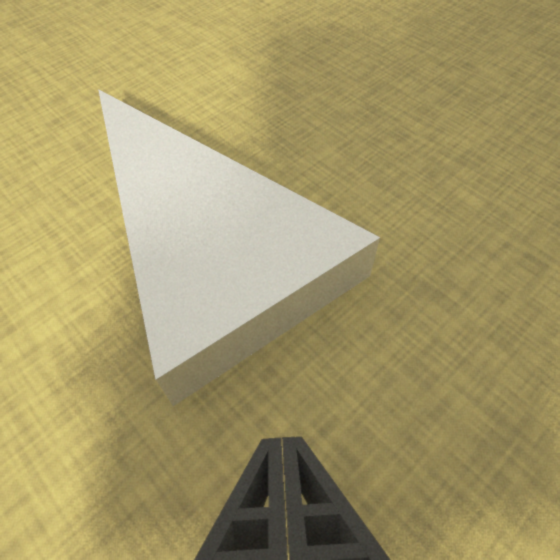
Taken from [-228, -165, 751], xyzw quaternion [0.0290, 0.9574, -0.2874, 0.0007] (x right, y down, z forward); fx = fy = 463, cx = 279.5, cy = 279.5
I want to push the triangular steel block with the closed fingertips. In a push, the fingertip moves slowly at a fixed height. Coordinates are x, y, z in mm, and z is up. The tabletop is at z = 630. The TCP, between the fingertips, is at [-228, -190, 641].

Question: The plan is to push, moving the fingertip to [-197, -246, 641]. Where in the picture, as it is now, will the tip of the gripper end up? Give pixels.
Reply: [165, 261]

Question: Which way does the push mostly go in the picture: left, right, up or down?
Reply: up

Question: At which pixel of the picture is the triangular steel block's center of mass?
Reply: [208, 234]

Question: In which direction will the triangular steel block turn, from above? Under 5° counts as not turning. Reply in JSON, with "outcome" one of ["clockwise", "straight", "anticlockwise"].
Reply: {"outcome": "clockwise"}

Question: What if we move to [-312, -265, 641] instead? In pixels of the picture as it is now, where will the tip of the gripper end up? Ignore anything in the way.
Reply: [531, 193]

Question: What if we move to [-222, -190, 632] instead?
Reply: [259, 466]

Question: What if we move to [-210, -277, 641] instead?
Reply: [212, 182]
